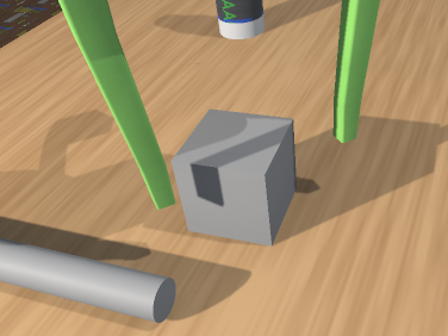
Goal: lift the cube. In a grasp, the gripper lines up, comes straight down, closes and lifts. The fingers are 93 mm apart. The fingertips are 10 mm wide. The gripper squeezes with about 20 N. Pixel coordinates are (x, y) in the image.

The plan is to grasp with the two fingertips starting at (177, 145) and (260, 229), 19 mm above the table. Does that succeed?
No.
